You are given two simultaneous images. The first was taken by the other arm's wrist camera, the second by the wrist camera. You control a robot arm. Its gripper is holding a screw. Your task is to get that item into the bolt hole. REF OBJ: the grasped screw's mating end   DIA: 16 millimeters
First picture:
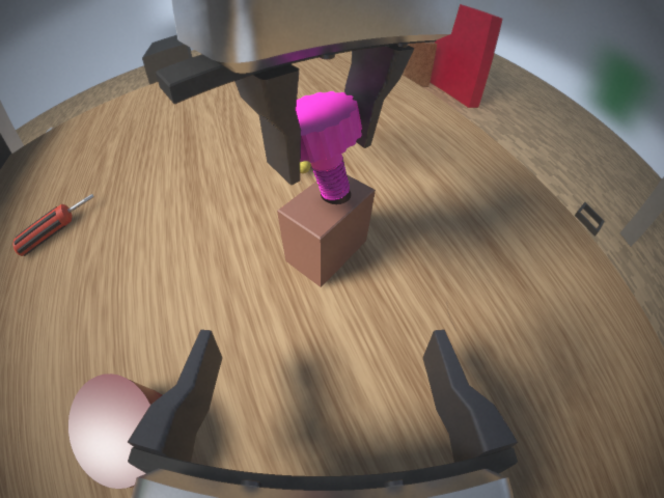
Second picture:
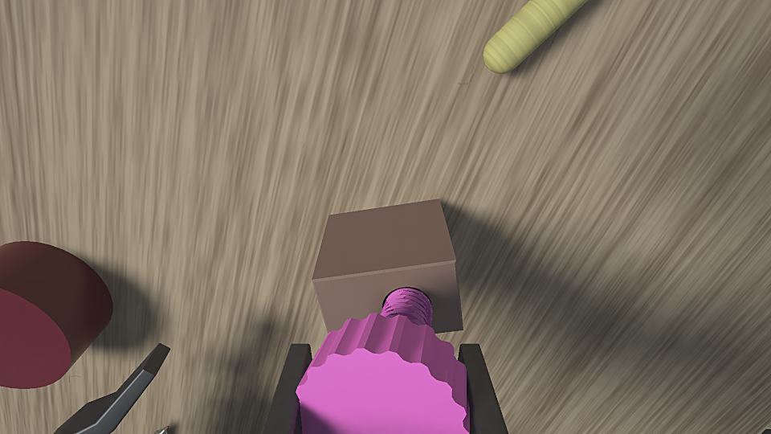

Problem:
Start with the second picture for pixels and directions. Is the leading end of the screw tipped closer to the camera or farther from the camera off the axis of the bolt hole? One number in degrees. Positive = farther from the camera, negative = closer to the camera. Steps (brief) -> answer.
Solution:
Leading end at (408, 308)
30 mm back along its center line: (392, 370)
If it were straight, that would be at (414, 385)
The difference has a component of 13.3 px closer to the camera
At about 2.78 px/mm, that's 13.3 / 2.78 = 4.8 mm
Its back end leans asin(4.8 / 30) = 9° that way, so its leading end points farther from the camera
Answer: 9
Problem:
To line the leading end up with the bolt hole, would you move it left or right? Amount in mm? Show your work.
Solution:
Leading end at (408, 308), bolt hole at (406, 307)
Gap along the axis ≈ 1.9 mm
Pushed straight in, it lands at (408, 304)
Its miss has a component of 1.5 px right
Scale that way ≈ 3.07 px/mm
Offset = 1.5 / 3.07 = 0.5 mm
Answer: left, 0.5 mm
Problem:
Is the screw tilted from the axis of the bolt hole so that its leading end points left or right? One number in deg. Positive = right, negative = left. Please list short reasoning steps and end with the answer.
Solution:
Leading end at (408, 308)
30 mm back along its center line: (392, 370)
If it were straight, that would be at (414, 385)
The difference has a component of 20.7 px left
At about 3.92 px/mm, that's 20.7 / 3.92 = 5.3 mm
Its back end leans asin(5.3 / 30) = 10° that way, so its leading end points right
Answer: 10
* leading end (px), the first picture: (335, 190)
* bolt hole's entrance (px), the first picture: (335, 193)
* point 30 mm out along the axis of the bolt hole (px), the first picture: (337, 146)
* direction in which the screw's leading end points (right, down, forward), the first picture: [0.24, 0.58, 0.78]
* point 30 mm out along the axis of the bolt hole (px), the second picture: (412, 382)
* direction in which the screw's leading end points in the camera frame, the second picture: [0.19, -0.32, 0.93]
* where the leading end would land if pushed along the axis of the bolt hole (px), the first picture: (335, 192)
